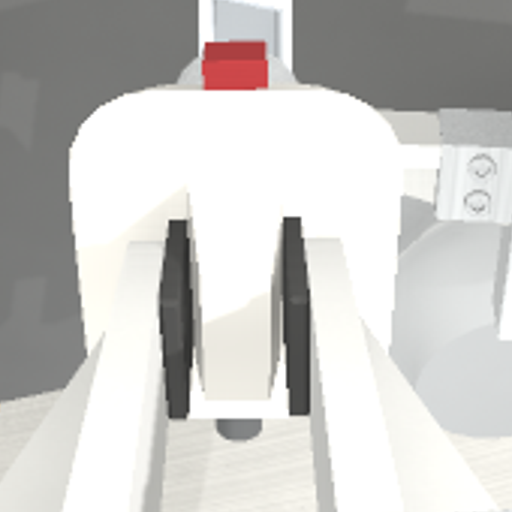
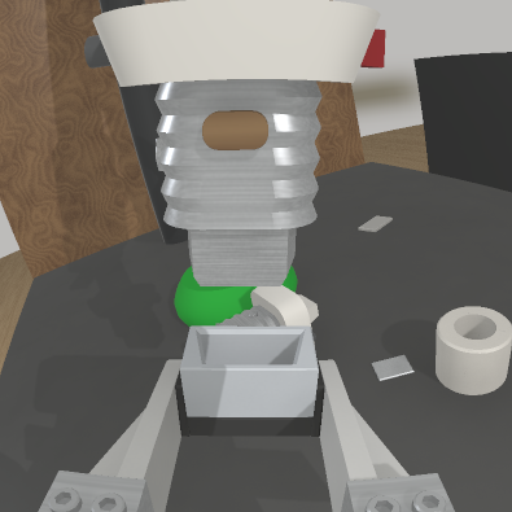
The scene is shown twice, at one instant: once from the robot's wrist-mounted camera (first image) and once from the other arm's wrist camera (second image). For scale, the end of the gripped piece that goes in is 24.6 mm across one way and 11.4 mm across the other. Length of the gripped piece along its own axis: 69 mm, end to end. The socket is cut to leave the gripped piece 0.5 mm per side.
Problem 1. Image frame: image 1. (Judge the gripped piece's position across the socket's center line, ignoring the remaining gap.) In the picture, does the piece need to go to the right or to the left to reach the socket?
It needs to go to the right.
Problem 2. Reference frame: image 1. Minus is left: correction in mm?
1.5 mm
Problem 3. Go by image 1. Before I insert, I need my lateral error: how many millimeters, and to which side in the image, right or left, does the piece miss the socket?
1.5 mm, left
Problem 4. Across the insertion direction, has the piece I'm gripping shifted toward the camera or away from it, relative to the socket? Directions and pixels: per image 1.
It has shifted away from the camera.
